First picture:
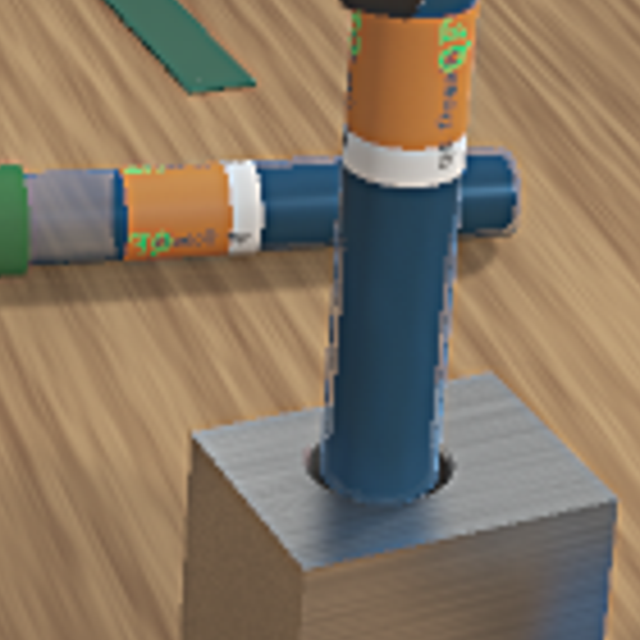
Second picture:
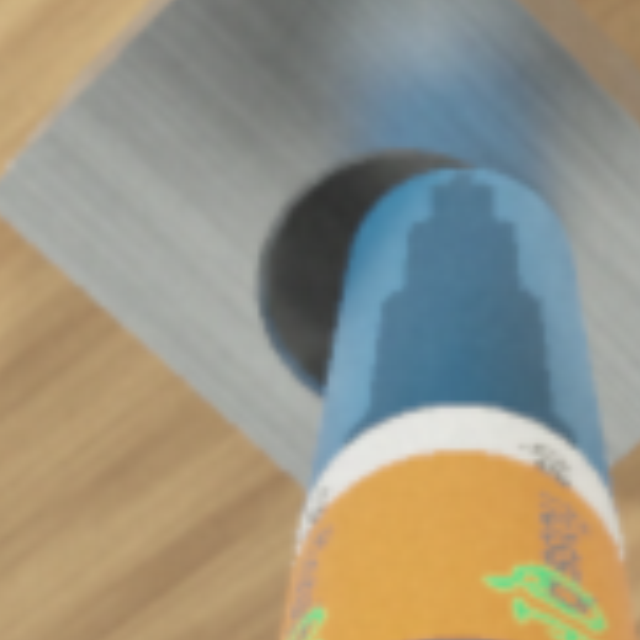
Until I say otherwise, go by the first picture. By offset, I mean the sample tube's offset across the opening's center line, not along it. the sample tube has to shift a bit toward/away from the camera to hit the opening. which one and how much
away, 4.7 mm
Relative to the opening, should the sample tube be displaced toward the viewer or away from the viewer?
Away from the viewer
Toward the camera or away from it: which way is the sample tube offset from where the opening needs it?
Toward
